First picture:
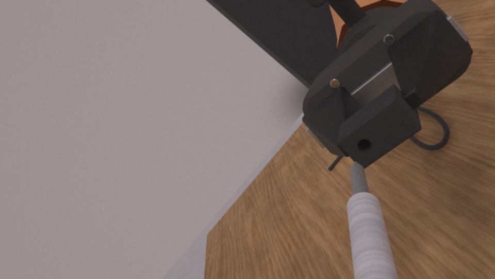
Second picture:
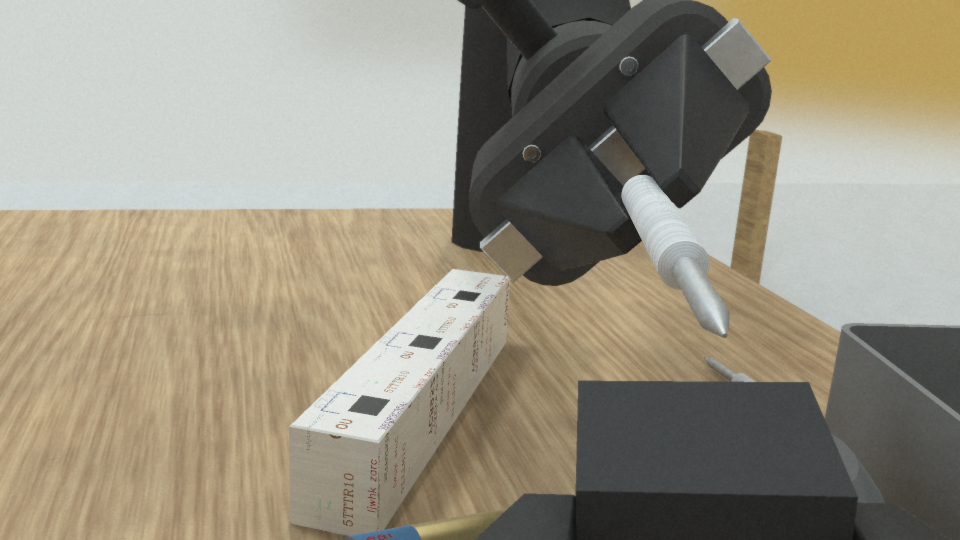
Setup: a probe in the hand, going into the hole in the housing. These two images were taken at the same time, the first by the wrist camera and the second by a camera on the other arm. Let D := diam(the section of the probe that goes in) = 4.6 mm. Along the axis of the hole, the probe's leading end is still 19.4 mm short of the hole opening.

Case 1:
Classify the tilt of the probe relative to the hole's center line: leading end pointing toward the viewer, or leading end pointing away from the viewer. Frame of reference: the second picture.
toward

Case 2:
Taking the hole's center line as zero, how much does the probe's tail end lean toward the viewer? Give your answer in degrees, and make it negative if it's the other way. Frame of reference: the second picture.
-3

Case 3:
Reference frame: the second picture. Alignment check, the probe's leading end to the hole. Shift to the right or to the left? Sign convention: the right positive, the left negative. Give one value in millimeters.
-1.3

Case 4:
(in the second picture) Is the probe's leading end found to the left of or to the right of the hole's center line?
right

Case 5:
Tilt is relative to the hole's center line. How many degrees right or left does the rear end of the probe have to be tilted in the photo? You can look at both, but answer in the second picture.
6° right.

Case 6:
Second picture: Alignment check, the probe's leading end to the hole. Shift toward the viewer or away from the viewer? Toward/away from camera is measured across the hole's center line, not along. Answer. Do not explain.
away

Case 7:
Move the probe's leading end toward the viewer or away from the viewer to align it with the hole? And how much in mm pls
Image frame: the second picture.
2.4 mm away

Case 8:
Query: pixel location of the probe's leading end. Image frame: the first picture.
[355, 162]

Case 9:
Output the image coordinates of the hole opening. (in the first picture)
[364, 145]

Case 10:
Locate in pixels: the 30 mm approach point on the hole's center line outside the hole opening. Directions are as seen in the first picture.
[360, 181]

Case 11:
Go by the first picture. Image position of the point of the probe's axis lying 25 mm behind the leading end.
[361, 197]

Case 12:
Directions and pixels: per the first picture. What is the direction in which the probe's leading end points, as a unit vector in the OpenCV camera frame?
[0.14, -0.35, 0.92]

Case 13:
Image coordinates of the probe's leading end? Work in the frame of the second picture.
[724, 335]

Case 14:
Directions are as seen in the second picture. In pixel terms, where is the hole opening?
[740, 431]

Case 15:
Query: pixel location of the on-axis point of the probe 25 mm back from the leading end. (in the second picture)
[689, 275]

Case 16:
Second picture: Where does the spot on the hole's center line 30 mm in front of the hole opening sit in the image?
[710, 318]

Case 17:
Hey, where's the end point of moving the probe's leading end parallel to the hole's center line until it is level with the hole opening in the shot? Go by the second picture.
[747, 412]

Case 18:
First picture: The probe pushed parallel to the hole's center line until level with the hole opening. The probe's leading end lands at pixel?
[358, 141]
